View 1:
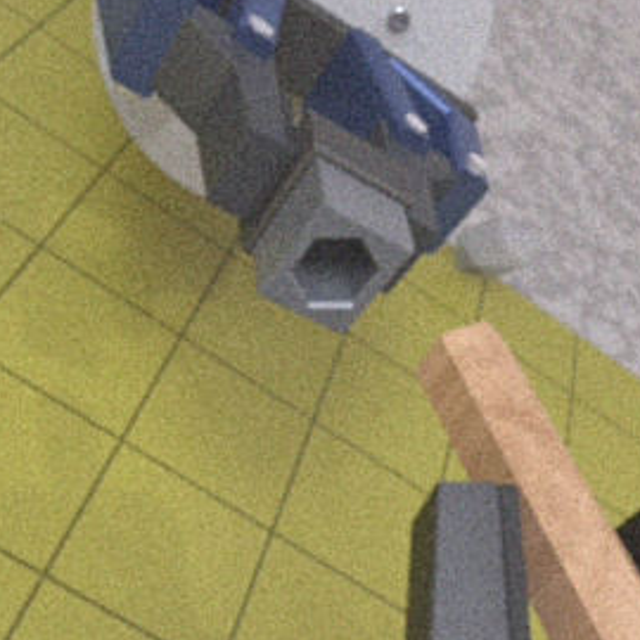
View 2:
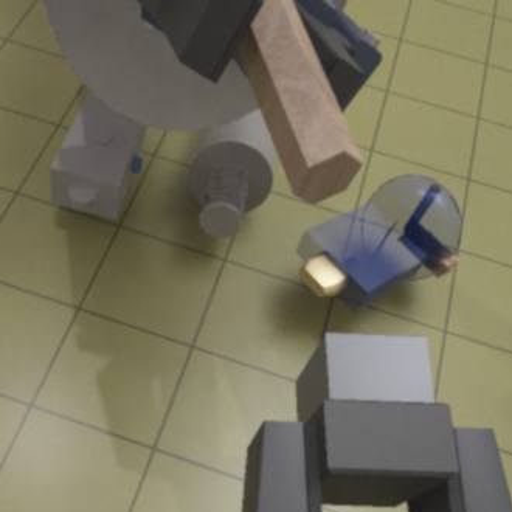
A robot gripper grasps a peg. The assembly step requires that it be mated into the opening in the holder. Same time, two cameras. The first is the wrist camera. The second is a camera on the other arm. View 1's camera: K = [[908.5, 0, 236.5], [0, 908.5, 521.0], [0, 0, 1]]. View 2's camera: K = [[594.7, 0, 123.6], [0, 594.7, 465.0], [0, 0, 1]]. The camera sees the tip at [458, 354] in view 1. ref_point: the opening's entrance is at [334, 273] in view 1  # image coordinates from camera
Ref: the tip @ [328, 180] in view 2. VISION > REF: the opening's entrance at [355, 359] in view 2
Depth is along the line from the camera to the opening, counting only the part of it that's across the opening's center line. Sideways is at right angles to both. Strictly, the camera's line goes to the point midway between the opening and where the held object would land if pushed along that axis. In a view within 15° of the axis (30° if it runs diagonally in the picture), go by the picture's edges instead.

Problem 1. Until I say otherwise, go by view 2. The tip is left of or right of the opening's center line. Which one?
left
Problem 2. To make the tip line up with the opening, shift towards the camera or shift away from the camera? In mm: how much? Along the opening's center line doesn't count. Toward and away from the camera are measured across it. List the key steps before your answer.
View 2: tip at [328, 180], opening at [355, 359]
View 1: tip at [458, 354], opening at [334, 273]
Let g be the gap along the axis, d the offset away from view 2's camera, and s the offset to the right in view 2
s ≈ -2.0 mm
In view 2 it looks 30.4 mm out along the axis: 0.9 g - 0.44 d = 30.4
In view 1 it looks 13.2 mm across the axis (right is positive): -0.91 d - 0.41 s = 13.2
Solving: g = 27.1 mm, d = -13.6 mm
So: 13.6 mm away
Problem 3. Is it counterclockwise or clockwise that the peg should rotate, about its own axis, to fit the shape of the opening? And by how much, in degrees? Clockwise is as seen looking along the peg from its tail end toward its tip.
9° clockwise
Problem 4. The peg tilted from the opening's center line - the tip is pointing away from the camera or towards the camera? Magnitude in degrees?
6° away
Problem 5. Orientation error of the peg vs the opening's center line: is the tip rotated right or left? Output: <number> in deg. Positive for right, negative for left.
+14
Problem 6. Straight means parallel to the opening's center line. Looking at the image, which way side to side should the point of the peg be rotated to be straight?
Left
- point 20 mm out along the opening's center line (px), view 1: [350, 361]
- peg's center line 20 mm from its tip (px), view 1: [528, 483]
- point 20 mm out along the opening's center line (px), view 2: [346, 261]
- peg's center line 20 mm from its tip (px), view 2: [291, 91]
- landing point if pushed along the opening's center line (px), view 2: [339, 321]
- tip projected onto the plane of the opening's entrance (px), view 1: [422, 231]
